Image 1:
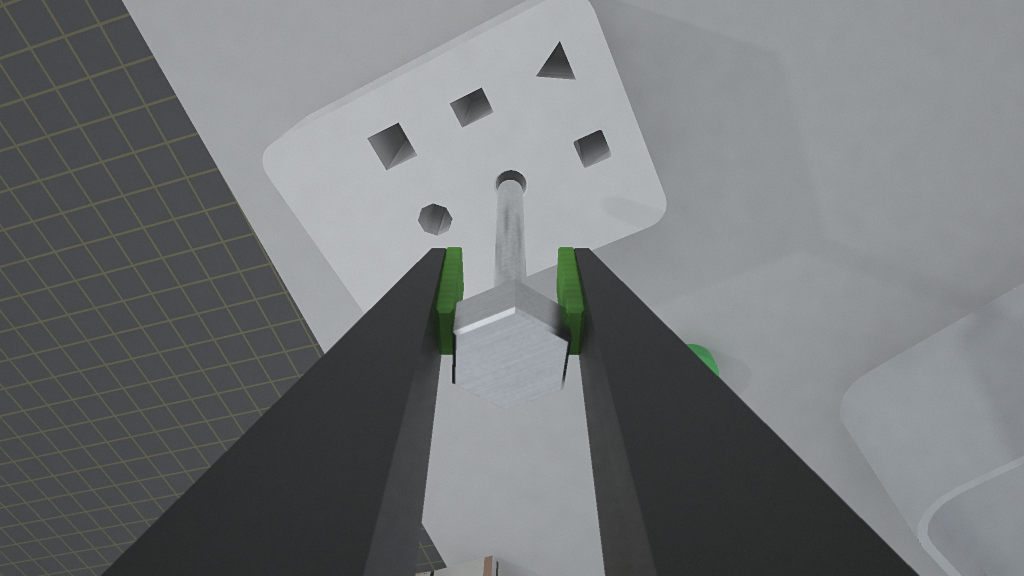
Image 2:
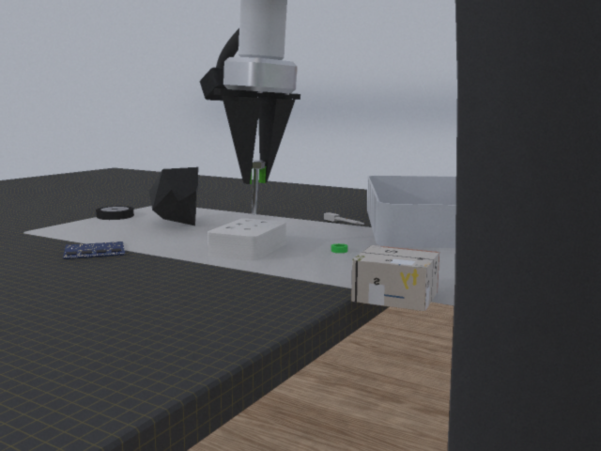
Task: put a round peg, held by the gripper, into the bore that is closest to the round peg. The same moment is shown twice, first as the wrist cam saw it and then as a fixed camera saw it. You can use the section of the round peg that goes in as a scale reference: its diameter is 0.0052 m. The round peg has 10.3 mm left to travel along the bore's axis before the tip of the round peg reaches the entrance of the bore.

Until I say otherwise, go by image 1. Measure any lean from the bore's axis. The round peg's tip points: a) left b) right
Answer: a
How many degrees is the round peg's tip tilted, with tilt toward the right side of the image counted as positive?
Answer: -2.0°
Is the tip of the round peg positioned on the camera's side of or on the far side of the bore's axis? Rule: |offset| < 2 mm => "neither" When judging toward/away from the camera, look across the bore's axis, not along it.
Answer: Camera's side
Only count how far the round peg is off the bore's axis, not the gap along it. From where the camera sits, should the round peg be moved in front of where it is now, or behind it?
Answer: behind
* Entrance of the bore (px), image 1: (511, 185)
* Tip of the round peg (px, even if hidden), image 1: (510, 187)
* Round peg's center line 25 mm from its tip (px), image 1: (510, 245)
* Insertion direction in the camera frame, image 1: [0.03, -0.49, 0.87]
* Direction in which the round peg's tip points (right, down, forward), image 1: [0.00, -0.54, 0.84]
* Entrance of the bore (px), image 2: (256, 225)
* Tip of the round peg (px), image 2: (253, 215)
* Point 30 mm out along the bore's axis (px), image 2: (255, 196)
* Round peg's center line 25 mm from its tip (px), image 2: (255, 191)
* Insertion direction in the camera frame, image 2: [-0.01, 0.98, 0.20]
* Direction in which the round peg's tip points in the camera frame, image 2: [-0.06, 0.97, 0.22]
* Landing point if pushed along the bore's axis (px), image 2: (254, 224)
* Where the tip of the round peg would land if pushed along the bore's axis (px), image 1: (511, 171)
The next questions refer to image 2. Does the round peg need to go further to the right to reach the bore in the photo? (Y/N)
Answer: Y
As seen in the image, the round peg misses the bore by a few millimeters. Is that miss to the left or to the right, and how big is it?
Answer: To the left, 2.1 mm
